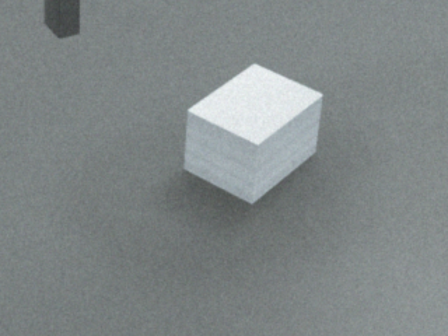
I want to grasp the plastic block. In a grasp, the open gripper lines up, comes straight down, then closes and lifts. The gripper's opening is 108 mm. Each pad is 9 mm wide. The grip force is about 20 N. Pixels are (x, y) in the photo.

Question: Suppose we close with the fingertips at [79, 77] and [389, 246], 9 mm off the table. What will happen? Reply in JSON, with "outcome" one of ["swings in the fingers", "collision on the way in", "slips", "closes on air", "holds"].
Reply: {"outcome": "holds"}
